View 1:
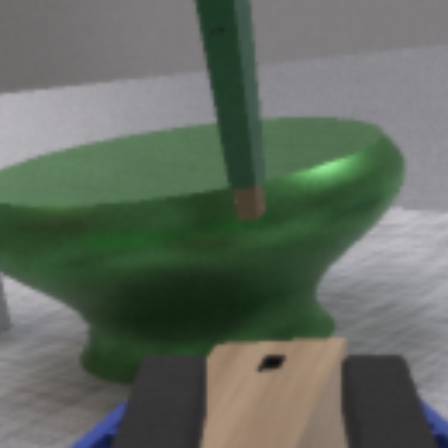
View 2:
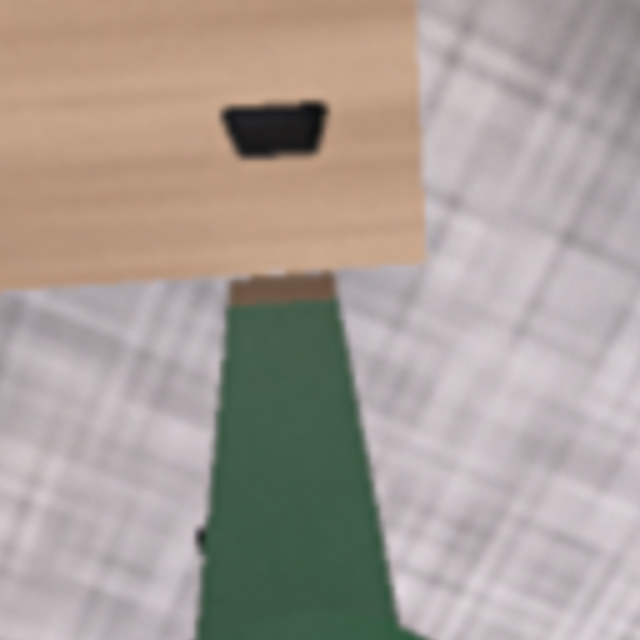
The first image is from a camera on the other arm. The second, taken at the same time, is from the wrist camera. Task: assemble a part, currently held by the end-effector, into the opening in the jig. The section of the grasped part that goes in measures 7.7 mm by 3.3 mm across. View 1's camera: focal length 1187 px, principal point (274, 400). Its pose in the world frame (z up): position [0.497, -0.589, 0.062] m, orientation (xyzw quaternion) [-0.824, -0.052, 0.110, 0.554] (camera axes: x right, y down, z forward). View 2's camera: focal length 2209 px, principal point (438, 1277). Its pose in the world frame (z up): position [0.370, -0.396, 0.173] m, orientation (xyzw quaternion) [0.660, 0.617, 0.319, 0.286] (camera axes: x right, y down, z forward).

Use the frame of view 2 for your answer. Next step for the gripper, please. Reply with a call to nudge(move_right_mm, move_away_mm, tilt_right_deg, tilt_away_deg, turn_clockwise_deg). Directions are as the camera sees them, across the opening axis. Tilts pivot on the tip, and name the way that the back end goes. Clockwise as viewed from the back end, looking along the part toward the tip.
nudge(0.0, 0.0, 0, 0, 0)
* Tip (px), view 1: (252, 214)
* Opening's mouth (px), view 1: (272, 362)
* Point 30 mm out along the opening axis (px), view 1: (249, 193)
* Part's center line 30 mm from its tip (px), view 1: (227, 29)
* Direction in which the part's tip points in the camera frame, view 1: [0.12, 0.92, 0.36]
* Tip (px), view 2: (284, 296)
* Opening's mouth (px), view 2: (276, 131)
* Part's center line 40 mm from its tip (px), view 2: (299, 625)
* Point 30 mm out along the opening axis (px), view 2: (285, 321)
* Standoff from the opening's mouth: 26.4 mm
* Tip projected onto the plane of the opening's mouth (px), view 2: (276, 131)
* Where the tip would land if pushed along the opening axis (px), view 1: (272, 362)
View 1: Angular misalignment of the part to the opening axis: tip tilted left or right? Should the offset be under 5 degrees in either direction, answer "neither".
neither
